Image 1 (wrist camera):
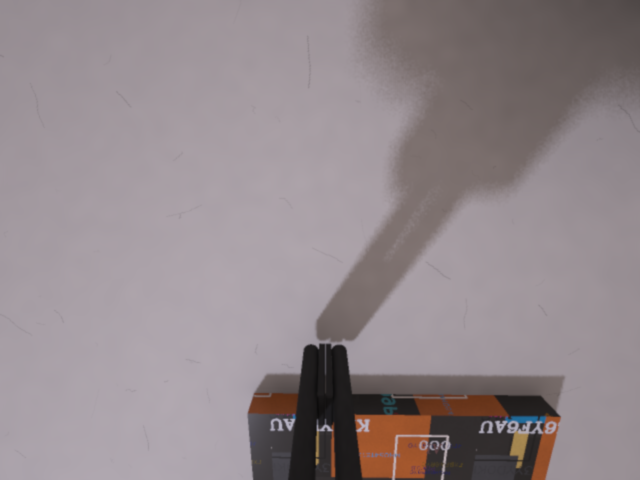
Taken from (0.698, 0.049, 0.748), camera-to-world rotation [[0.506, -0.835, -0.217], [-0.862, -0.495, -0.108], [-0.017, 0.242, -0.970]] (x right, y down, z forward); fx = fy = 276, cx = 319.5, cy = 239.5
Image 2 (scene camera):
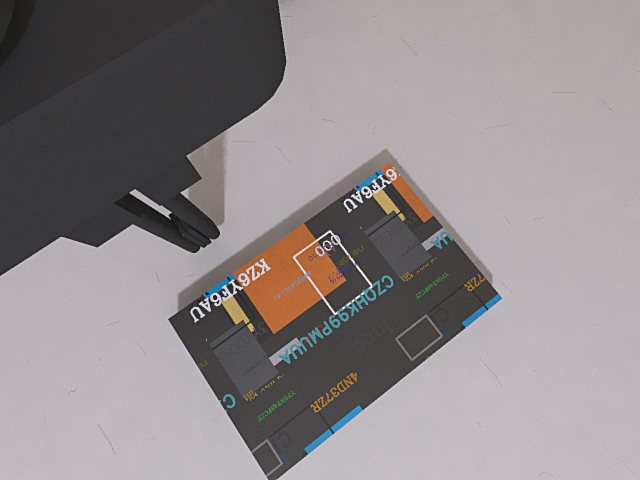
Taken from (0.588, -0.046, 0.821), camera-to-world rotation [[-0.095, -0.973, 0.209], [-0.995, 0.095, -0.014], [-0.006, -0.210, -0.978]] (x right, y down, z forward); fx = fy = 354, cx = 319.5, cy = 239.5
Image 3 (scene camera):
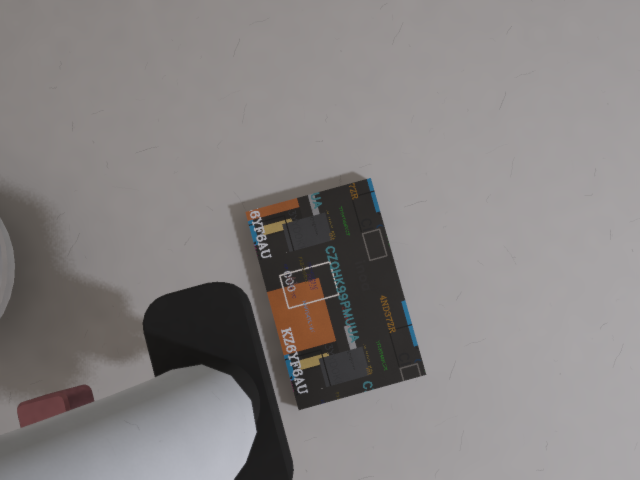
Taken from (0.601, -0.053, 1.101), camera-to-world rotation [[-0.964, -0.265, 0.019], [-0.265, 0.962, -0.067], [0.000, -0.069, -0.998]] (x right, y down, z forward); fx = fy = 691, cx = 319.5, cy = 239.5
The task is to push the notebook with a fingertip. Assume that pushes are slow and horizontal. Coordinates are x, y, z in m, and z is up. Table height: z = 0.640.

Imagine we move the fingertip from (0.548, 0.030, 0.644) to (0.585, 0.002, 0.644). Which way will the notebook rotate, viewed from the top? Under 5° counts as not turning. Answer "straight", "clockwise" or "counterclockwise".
clockwise
